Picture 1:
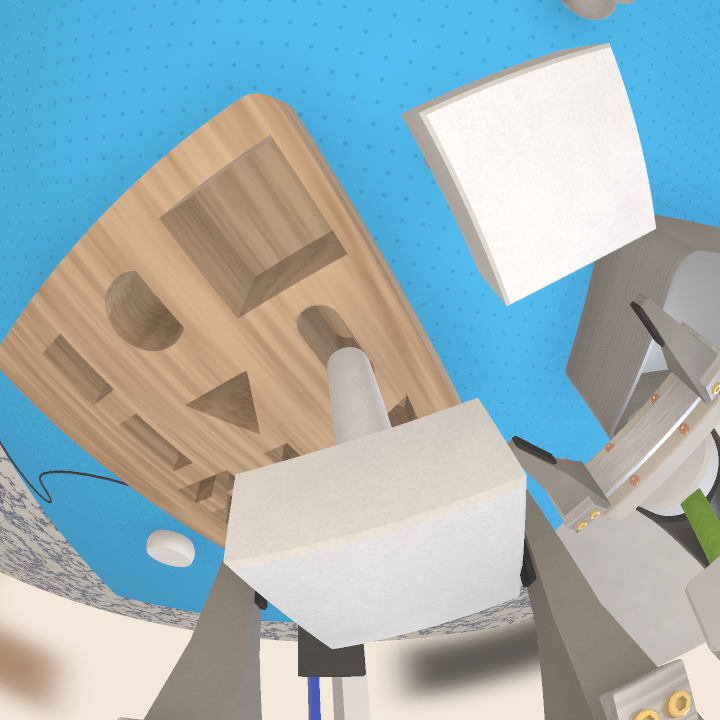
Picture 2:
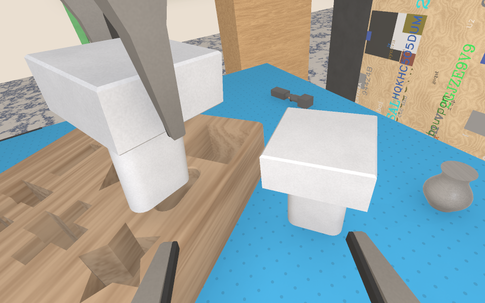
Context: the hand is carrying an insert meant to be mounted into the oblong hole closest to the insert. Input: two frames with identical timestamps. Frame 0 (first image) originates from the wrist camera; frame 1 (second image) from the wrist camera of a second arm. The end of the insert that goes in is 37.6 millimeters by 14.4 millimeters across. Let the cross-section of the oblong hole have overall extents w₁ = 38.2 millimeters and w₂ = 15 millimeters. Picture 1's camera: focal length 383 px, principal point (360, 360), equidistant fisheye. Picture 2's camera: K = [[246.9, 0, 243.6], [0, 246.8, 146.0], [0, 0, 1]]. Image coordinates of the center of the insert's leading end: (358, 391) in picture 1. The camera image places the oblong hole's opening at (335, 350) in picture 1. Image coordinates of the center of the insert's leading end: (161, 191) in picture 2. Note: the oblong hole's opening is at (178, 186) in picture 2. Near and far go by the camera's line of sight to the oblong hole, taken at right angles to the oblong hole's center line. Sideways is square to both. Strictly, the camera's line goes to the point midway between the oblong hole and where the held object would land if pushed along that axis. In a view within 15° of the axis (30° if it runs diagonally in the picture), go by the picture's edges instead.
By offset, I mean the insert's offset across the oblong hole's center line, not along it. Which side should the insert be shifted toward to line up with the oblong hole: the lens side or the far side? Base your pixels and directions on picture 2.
the far side
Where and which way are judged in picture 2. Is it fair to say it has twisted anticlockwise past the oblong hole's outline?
No
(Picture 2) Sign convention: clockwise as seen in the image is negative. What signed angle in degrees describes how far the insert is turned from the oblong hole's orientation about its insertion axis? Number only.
-13
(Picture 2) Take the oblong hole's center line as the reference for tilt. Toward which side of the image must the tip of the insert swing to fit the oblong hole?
Right
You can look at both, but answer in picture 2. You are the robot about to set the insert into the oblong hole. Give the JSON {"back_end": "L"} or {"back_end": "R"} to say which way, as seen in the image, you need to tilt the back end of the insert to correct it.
{"back_end": "L"}
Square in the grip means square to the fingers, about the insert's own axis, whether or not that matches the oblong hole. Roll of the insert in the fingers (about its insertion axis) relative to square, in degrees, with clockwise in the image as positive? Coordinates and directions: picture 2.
-16°
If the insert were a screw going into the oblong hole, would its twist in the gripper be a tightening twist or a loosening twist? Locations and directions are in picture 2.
It would be a loosening twist of 16 degrees.
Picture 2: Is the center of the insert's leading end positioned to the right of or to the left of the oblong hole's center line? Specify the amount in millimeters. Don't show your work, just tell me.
9.9 mm left
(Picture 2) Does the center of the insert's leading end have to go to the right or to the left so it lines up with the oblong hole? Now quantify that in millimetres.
9.9 mm right
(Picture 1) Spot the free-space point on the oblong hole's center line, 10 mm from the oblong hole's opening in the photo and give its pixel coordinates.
(336, 367)
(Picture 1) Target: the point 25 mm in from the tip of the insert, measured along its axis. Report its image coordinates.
(368, 436)
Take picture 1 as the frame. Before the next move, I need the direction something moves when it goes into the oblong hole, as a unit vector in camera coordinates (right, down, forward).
[-0.07, -0.58, 0.81]
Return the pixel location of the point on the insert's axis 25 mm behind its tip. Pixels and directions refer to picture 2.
(153, 157)
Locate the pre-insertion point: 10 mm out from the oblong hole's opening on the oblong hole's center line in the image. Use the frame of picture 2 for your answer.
(173, 175)
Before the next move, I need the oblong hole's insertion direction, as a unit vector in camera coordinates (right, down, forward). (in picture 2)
[0.11, 0.80, 0.59]
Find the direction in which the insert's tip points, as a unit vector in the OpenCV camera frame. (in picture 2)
[-0.02, 0.81, 0.58]
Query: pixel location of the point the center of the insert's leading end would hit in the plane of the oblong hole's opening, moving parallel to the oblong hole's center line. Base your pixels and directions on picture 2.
(166, 202)
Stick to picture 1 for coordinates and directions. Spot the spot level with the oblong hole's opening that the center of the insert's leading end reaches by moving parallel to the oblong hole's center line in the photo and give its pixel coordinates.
(356, 374)
